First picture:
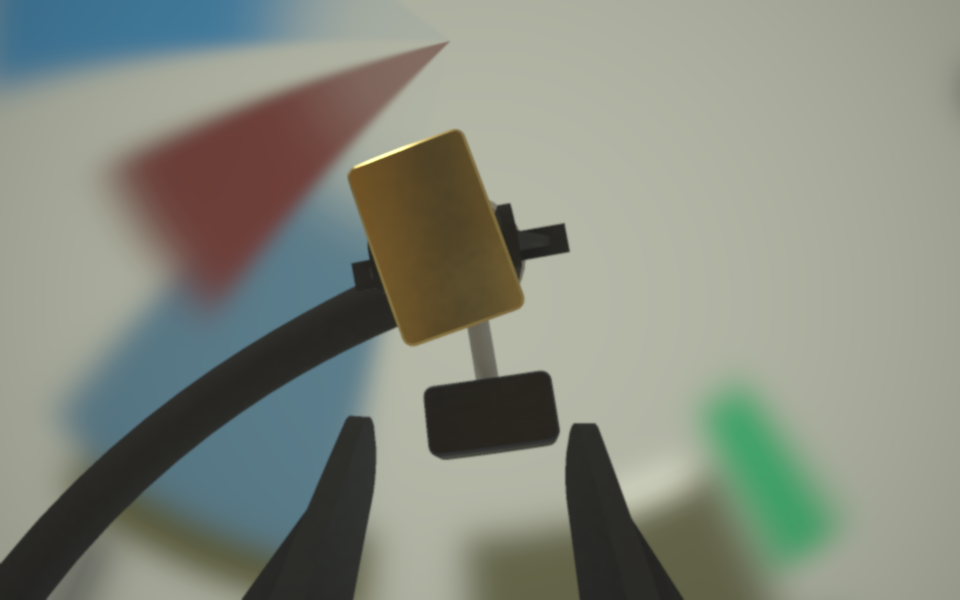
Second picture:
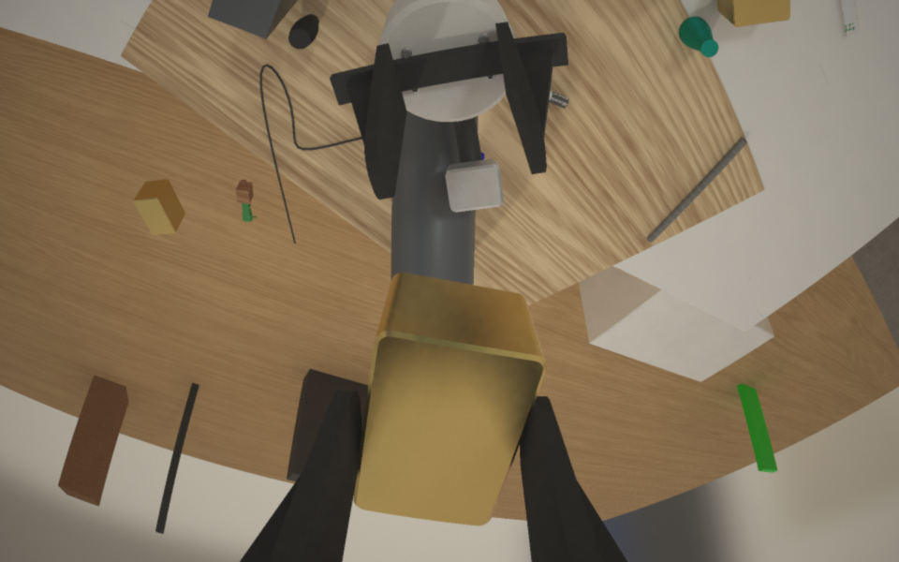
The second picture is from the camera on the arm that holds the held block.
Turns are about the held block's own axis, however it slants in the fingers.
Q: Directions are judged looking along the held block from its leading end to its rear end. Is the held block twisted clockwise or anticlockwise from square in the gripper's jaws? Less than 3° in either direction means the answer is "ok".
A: anticlockwise
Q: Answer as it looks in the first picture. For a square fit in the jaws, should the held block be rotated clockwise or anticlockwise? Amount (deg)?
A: 9° clockwise
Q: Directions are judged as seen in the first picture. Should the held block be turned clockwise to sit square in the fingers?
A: yes
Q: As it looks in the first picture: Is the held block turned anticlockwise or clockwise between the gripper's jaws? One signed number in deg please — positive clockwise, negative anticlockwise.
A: -9
